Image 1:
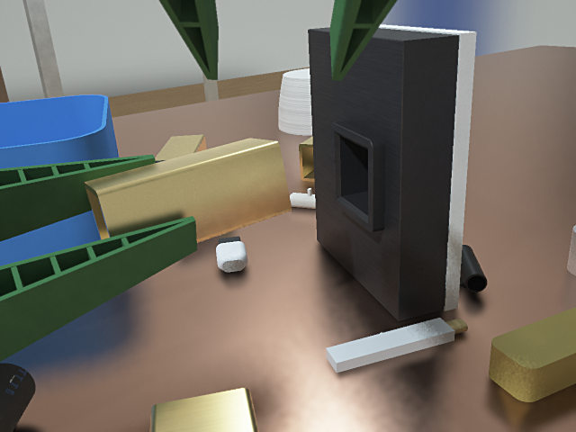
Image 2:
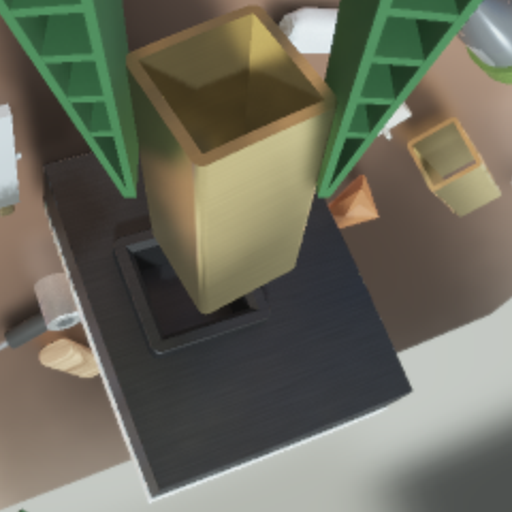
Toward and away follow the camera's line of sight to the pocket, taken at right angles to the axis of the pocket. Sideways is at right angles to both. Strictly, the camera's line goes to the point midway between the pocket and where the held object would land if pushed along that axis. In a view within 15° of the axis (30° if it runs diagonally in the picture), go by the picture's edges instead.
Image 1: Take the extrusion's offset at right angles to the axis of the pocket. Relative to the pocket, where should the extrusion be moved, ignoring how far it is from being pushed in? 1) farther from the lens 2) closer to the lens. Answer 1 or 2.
1
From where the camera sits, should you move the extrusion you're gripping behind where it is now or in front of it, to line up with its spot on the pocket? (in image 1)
Behind
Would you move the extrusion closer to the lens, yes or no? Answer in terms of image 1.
No
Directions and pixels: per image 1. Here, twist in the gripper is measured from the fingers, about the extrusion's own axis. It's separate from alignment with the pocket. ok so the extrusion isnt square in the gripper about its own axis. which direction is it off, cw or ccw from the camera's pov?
ccw
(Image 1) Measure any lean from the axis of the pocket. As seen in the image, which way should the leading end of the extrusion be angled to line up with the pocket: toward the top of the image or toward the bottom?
bottom
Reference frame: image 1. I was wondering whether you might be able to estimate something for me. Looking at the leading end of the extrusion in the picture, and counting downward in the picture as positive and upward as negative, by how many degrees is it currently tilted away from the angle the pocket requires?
-7°
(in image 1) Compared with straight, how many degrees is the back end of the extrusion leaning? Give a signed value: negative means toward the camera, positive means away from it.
-9°
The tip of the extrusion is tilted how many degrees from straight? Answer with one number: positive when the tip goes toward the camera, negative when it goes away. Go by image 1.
-9°
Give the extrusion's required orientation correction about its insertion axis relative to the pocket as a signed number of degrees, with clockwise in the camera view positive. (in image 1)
8°
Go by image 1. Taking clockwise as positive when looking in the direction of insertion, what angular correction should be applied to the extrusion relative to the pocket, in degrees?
8°
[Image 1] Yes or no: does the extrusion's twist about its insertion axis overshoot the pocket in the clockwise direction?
No
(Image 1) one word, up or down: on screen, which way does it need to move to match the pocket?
down
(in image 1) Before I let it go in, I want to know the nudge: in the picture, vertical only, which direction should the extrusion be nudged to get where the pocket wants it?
Down
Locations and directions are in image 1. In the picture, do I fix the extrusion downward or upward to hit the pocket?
Fix it downward in the picture.
